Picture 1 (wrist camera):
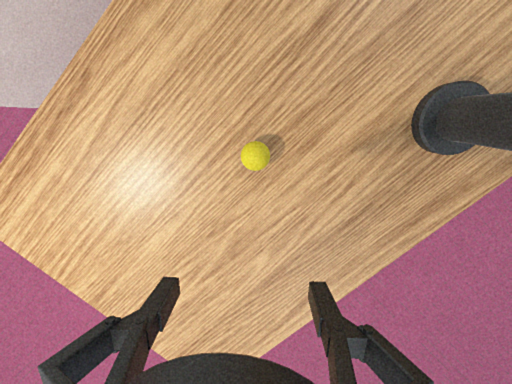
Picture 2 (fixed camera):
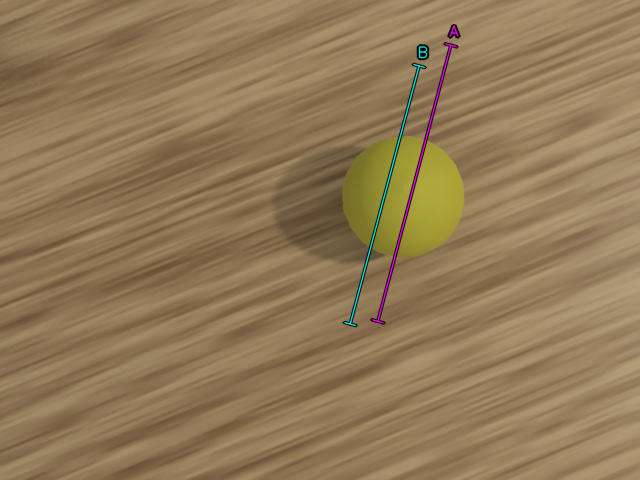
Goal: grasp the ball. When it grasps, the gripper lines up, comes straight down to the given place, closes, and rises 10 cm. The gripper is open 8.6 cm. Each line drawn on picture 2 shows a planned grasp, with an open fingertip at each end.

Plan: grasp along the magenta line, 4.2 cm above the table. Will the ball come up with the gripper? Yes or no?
No
